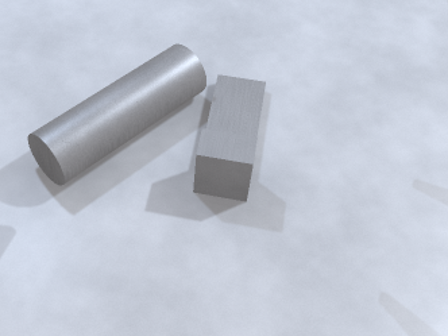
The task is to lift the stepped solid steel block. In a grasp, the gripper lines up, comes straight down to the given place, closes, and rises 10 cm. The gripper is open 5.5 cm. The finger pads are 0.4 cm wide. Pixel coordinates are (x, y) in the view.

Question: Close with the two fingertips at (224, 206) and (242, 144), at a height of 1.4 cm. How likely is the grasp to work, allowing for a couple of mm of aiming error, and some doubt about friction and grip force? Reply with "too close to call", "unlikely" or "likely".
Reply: likely
